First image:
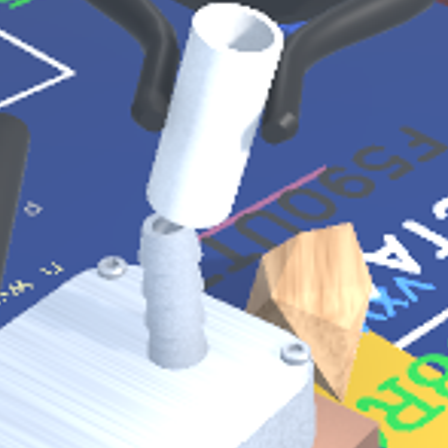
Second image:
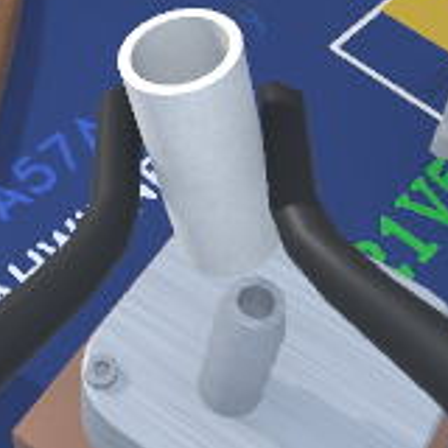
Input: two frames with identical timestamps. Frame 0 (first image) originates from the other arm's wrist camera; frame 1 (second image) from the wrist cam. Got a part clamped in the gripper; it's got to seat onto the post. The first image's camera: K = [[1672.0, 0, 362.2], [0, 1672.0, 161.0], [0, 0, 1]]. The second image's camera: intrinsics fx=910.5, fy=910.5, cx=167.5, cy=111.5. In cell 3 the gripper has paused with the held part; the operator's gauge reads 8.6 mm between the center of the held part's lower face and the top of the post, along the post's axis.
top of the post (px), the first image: [167, 224]
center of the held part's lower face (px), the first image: [188, 200]
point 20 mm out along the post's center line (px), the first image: [159, 123]
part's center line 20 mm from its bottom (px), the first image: [217, 104]
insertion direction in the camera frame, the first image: [0.00, 0.84, 0.54]
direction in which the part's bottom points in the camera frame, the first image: [-0.28, 0.76, 0.58]
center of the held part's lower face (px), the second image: [229, 235]
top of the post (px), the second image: [256, 302]
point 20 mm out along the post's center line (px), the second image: [281, 221]
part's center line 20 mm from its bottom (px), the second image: [202, 136]
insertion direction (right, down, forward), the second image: [-0.08, 0.65, 0.75]
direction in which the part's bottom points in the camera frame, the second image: [0.21, 0.69, 0.69]
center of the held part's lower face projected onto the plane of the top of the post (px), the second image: [221, 268]
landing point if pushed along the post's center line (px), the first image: [191, 243]
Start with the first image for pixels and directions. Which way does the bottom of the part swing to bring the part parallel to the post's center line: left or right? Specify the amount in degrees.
16° right
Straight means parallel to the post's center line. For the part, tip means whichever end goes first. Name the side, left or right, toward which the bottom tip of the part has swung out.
left
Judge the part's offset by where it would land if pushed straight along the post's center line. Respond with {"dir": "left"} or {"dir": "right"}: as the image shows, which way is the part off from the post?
{"dir": "right"}
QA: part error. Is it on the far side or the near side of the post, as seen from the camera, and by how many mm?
Near side, 5.9 mm
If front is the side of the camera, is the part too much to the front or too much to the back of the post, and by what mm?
Too much to the front, 5.9 mm.
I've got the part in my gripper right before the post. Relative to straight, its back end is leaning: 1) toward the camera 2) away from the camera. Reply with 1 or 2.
1
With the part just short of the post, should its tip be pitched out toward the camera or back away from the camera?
Out toward the camera
